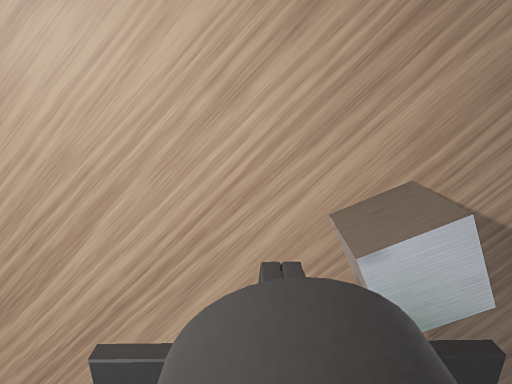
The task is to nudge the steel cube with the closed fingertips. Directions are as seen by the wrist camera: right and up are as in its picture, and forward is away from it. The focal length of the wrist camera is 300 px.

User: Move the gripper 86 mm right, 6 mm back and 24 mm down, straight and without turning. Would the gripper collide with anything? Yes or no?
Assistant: Yes

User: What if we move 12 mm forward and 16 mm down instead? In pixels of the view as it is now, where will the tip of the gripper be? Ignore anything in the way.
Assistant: (277, 303)

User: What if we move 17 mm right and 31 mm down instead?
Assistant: (321, 350)

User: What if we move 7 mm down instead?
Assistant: (280, 292)

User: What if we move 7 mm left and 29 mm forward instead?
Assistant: (262, 259)
